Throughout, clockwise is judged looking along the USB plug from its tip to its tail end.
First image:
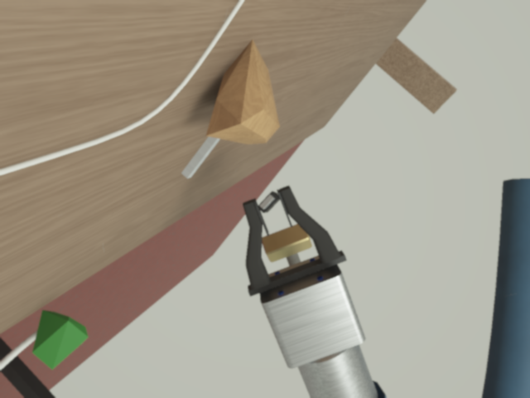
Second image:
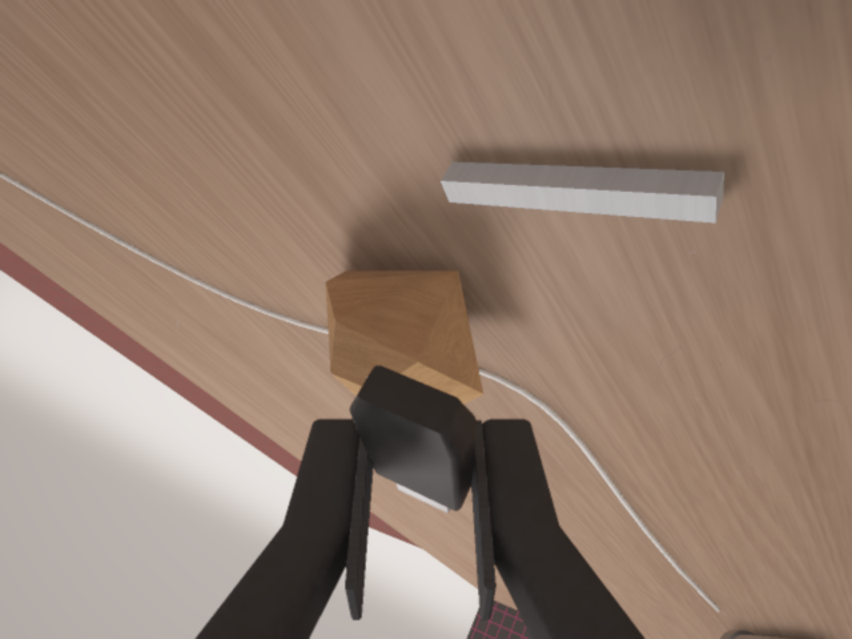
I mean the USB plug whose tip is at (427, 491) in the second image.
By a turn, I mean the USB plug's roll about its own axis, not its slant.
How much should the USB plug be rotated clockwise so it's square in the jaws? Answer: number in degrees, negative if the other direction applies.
26.0
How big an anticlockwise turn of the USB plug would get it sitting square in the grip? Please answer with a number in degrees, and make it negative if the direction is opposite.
-26.0
